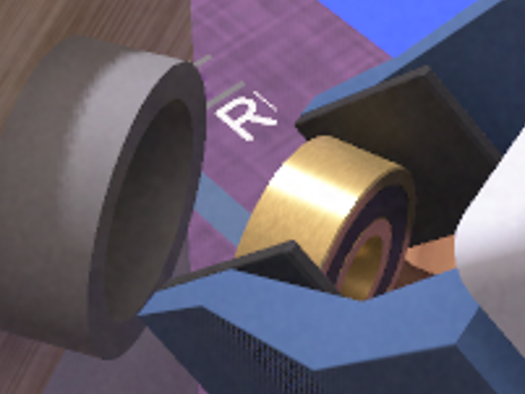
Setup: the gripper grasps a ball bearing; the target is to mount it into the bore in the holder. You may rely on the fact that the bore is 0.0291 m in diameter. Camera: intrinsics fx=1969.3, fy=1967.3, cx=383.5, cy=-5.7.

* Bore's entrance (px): (150, 210)
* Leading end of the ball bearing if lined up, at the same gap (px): (292, 248)
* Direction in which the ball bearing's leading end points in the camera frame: [-0.87, -0.33, 0.36]
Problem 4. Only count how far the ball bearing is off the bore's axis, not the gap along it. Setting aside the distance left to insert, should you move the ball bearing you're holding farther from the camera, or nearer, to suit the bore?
Farther
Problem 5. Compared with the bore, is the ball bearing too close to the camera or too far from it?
Too close
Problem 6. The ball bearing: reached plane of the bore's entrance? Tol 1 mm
No
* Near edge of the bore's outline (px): (117, 201)
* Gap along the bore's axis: 19.1 mm
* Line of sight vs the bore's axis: 73°
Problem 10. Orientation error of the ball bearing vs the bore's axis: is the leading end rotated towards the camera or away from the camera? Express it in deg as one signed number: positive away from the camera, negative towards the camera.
+8
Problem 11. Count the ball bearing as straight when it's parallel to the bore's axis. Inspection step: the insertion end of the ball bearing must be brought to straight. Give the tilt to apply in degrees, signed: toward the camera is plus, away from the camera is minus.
8°
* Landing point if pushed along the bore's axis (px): (142, 205)
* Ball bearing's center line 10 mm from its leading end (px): (356, 274)
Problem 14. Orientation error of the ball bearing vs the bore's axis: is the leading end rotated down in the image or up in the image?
Up
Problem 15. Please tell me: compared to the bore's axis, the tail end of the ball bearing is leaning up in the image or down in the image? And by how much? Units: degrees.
Down, 8°
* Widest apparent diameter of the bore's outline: 230 px
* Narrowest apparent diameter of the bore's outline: 66 px
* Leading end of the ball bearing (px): (286, 243)
